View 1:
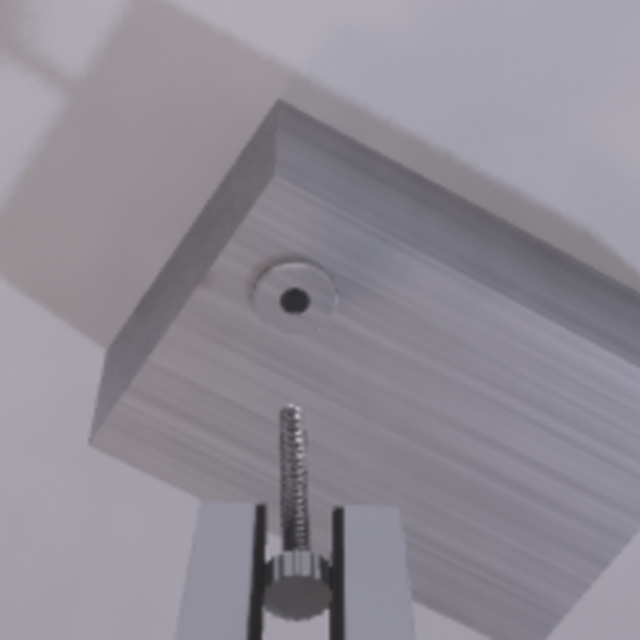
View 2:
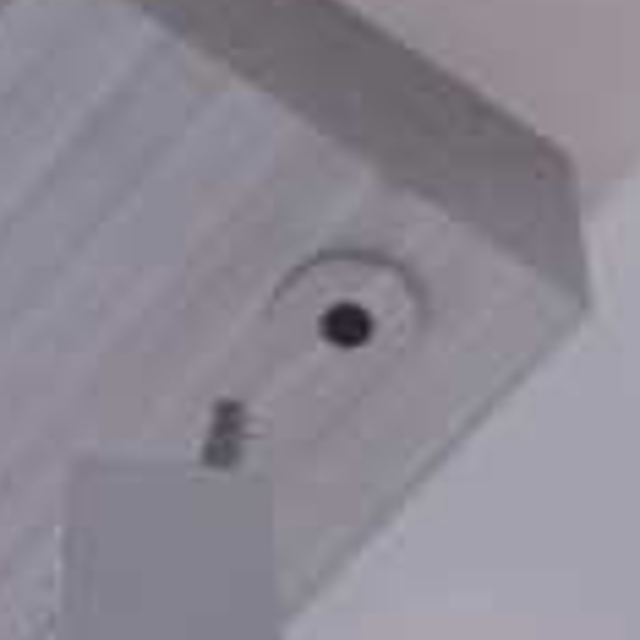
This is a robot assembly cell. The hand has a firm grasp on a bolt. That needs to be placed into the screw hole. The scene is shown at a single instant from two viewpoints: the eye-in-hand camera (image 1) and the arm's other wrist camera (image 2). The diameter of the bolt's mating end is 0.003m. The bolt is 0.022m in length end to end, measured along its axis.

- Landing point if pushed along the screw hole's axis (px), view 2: (237, 311)
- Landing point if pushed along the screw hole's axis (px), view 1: (292, 353)
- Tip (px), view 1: (291, 413)
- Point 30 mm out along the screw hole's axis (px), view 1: (291, 496)
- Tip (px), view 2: (232, 414)
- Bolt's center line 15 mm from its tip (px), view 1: (295, 531)
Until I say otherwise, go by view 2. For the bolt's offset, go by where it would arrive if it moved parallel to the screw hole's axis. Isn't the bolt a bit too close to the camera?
Yes
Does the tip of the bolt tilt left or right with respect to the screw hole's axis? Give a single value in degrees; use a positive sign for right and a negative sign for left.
8.3
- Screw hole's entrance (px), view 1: (295, 301)
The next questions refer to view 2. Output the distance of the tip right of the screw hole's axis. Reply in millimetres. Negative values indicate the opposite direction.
-7
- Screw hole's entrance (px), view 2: (347, 326)
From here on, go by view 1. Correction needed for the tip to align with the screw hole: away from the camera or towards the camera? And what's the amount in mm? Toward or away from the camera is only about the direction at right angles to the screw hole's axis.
7 mm towards
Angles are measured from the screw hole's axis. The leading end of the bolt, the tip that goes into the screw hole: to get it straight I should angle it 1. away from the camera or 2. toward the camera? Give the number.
1
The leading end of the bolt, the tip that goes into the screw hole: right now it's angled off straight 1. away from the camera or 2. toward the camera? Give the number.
2
